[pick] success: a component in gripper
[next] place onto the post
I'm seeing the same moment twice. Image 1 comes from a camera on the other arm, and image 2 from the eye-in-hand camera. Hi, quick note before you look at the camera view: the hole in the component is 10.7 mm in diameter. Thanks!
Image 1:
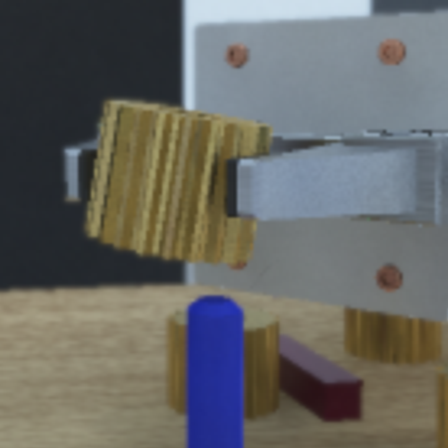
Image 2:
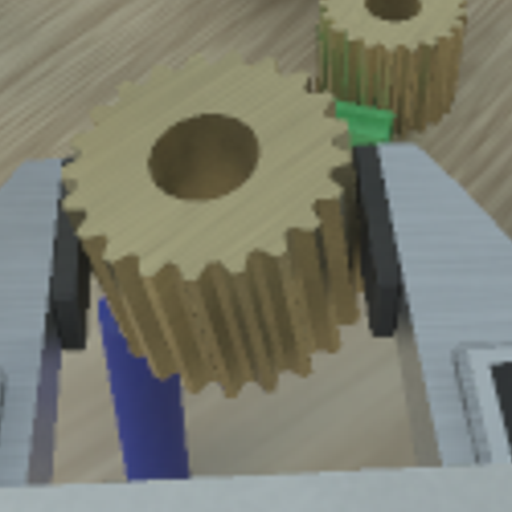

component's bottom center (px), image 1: [167, 243]
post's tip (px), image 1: [214, 299]
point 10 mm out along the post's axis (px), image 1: [214, 236]
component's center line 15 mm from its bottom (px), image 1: [182, 154]
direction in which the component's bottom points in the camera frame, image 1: [-0.15, 0.98, 0.10]
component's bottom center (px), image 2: [239, 282]
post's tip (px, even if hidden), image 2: [134, 298]
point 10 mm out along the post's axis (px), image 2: [126, 243]
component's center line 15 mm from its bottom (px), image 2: [216, 200]
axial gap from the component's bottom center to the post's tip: 7.1 mm
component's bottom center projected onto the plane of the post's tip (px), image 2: [240, 321]
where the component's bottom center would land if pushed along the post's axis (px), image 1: [167, 285]

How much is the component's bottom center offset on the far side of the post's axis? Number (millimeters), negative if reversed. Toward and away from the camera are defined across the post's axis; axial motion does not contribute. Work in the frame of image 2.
-4.6

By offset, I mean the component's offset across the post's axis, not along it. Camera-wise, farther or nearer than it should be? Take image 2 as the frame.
Nearer

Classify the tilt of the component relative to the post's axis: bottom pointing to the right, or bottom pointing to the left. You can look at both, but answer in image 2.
right

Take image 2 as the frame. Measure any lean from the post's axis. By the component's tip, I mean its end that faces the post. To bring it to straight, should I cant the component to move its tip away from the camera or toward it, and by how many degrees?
Tip toward the camera, 4°

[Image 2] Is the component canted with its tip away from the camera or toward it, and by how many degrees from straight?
Tip away from the camera, 4°

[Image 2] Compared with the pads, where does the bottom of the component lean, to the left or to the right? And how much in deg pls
right, 8°

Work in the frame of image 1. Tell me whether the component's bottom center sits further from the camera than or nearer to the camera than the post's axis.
further
